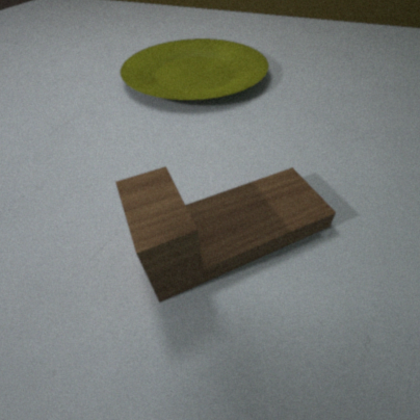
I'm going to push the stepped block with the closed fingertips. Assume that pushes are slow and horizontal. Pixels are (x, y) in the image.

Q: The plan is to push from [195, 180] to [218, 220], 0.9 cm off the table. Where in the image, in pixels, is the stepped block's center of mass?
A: [212, 225]

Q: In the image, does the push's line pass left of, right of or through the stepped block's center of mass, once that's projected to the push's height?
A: Right of it

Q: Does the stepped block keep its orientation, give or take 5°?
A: No.
